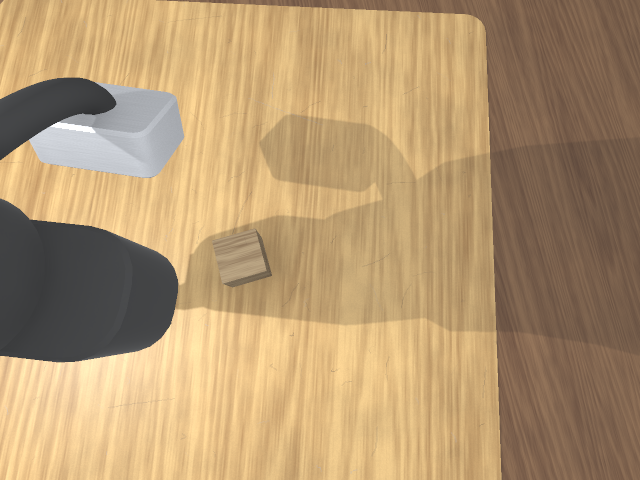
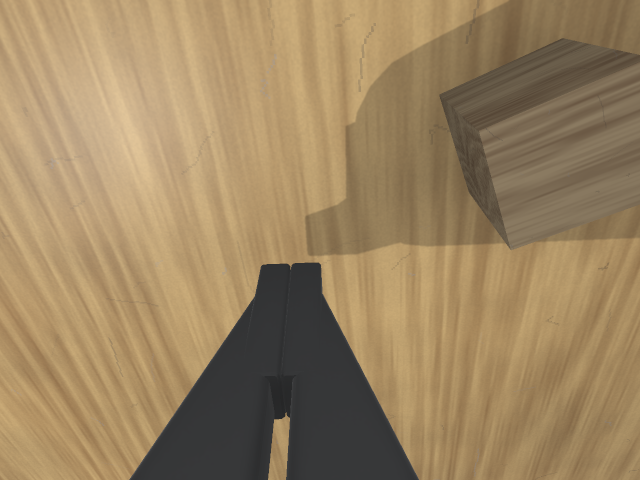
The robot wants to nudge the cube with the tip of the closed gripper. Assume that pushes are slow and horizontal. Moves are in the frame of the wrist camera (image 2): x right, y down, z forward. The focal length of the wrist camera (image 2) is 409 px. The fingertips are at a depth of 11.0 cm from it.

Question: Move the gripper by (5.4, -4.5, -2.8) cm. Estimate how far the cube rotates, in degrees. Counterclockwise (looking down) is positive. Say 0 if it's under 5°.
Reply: -52

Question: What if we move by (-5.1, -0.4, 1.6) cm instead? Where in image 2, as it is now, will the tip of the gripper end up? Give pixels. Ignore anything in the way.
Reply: (130, 266)
